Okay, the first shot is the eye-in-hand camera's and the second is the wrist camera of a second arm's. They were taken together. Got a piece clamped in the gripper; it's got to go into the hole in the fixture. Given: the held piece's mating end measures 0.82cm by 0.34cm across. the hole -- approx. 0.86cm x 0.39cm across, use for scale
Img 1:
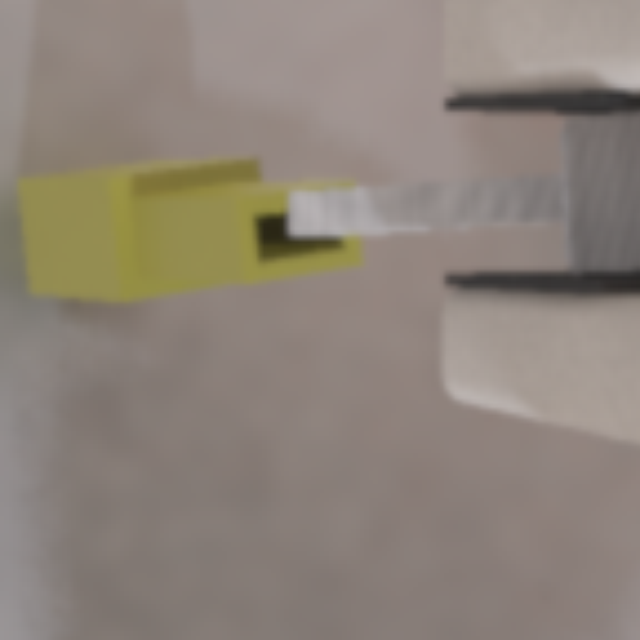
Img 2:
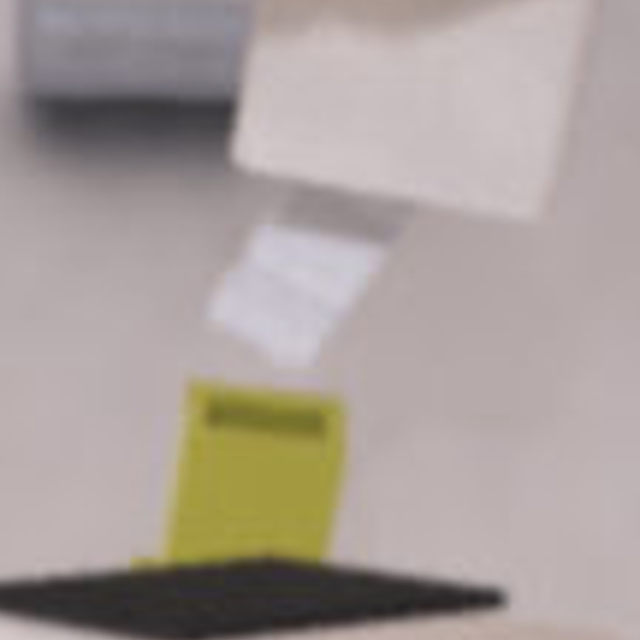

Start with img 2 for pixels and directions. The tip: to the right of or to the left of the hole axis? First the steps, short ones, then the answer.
Tip at (253, 337), hole at (266, 416)
Gap along the axis ≈ 5.7 mm
Pushed straight in, it lands at (242, 399)
Its miss has a component of 26.4 px to the left
Scale that way ≈ 13.3 px/mm
Offset = 26.4 / 13.3 = 2.0 mm
So: left
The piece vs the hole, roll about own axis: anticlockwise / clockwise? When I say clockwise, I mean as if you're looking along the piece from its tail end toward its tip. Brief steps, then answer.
Across its tip, its midline runs from (206, 310) to (300, 363)
Matched to the hole, that would run from (205, 314) to (300, 360)
So it's rolled about 7° clockwise
So: clockwise
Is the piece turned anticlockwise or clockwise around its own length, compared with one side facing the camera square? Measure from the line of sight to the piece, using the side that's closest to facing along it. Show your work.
Across its tip, its midline runs from (206, 310) to (300, 363)
Square to the camera, that would run from (208, 305) to (298, 368)
So it's rolled about 12° anticlockwise
So: anticlockwise
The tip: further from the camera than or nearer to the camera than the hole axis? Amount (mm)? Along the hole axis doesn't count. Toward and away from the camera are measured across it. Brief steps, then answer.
Img 2: tip at (253, 337), hole at (266, 416)
Img 1: tip at (317, 213), hole at (300, 232)
Let g be the gap along the axis, d the offset away from img 2's camera, and s the offset to the right in img 2
s ≈ -2.0 mm
In img 2 it looks 5.6 mm out along the axis: 0.82 g + 0.57 d = 5.6
In img 1 it looks -1.5 mm across the axis (down is positive): -1.0 d - 0.05 s = -1.5
Solving: g = 5.7 mm, d = 1.6 mm
So: further, 1.6 mm
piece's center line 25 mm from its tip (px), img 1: (582, 197)
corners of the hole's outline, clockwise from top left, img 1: (255, 215), (340, 203), (345, 247), (260, 261)
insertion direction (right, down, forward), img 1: [-0.61, -0.01, 0.79]
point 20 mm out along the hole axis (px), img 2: (306, 191)
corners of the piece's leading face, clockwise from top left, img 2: (208, 299), (302, 352), (298, 375), (203, 321)
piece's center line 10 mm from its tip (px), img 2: (322, 238)
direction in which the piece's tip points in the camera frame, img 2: [-0.47, 0.74, 0.47]
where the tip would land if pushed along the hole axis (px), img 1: (280, 213)
